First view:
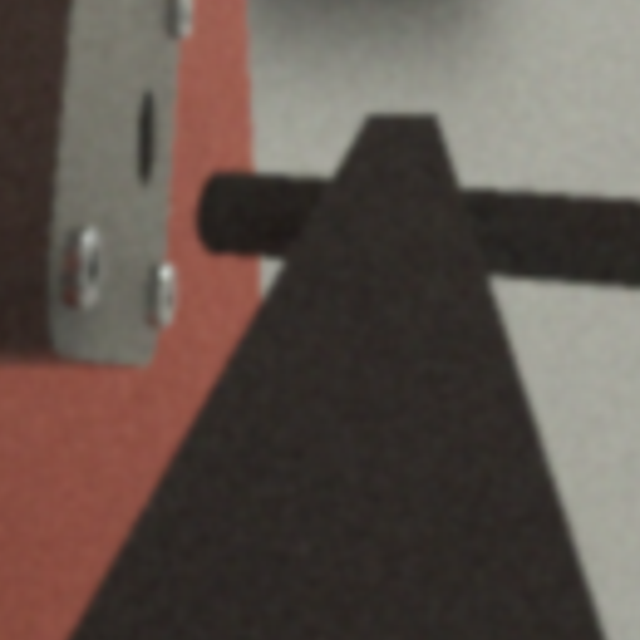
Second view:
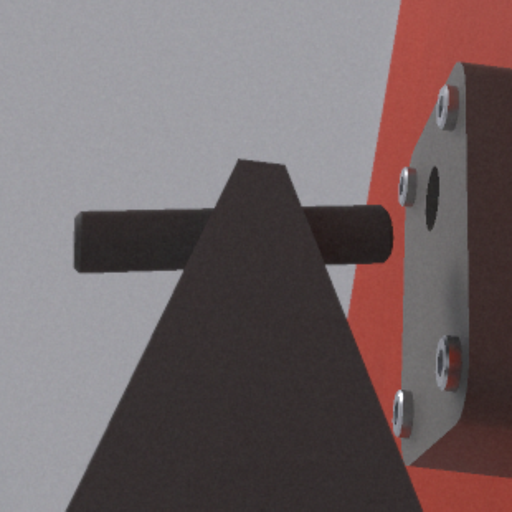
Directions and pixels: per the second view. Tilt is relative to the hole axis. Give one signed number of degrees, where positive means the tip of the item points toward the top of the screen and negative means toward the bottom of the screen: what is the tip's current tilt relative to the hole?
8
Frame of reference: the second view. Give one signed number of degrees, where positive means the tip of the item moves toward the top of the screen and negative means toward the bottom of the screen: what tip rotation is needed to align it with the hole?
-8
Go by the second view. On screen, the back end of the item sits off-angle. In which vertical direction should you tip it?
Up
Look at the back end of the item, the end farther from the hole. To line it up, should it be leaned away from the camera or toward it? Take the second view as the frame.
Away
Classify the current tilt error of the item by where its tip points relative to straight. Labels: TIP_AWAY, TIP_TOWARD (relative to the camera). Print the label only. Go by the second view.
TIP_AWAY
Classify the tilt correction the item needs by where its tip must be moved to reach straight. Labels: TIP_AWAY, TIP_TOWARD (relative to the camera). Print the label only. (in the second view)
TIP_TOWARD
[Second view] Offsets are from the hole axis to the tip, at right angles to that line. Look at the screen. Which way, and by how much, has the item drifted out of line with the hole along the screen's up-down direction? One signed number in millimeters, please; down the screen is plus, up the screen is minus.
+5 mm
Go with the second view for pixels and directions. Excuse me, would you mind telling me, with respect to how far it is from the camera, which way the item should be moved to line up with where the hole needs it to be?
Farther from the camera
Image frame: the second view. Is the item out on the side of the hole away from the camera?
No
